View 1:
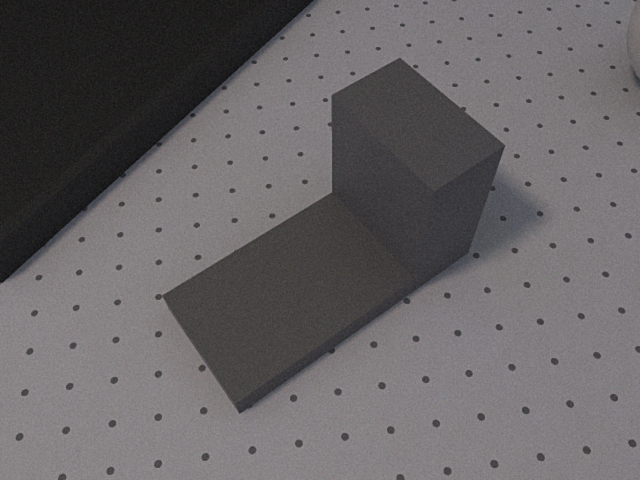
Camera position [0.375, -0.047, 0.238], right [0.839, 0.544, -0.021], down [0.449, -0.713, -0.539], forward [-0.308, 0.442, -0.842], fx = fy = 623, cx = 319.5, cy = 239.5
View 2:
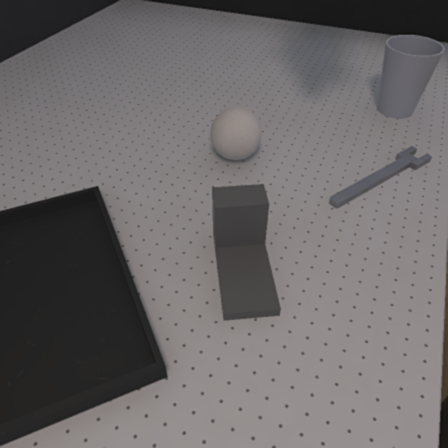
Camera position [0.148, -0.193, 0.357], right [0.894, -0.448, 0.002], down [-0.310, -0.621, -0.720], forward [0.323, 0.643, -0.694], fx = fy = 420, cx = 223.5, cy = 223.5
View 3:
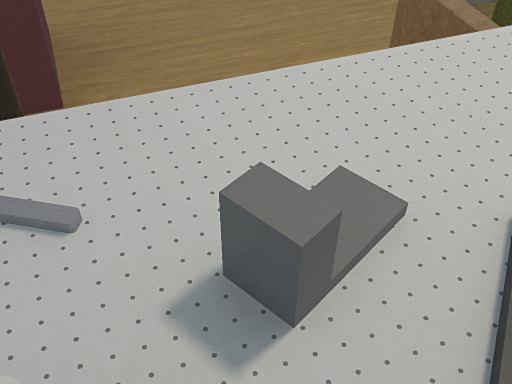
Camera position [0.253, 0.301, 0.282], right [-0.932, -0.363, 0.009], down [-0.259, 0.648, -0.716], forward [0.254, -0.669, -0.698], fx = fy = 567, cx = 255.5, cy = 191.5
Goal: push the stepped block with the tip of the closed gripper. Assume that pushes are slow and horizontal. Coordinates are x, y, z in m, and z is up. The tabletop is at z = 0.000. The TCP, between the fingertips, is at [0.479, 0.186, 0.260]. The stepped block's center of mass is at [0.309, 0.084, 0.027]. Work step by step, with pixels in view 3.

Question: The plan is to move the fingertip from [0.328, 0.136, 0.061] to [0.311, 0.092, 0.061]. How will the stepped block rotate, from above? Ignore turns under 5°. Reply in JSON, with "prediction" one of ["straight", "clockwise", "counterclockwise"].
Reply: Center of mass: [296, 238]
Path: [231, 255] to [291, 205]
The line of the push goes through the center of mass.
That leaves almost no lever to turn it.
Answer: {"prediction": "straight"}
